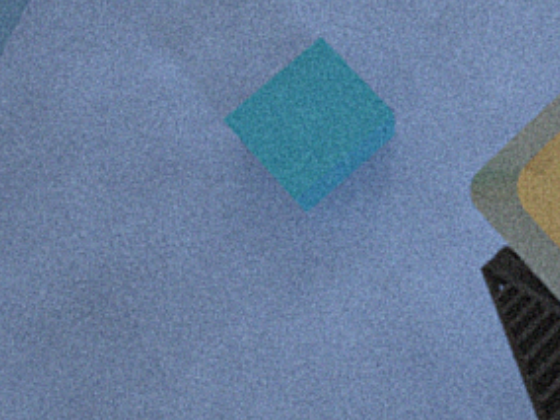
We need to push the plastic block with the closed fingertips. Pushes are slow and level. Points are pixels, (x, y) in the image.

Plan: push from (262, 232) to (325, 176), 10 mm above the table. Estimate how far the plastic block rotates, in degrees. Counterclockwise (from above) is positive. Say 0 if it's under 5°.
29
